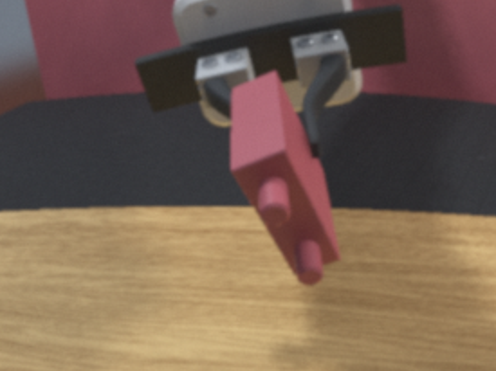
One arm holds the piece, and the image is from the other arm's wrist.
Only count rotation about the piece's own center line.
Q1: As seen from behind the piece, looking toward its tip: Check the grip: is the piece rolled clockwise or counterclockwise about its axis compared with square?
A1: Clockwise
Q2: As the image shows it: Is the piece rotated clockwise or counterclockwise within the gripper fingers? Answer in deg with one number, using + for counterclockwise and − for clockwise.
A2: +12
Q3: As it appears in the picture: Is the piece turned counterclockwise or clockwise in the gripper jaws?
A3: Counterclockwise
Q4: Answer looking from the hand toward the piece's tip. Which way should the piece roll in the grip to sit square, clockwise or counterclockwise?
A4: Counterclockwise
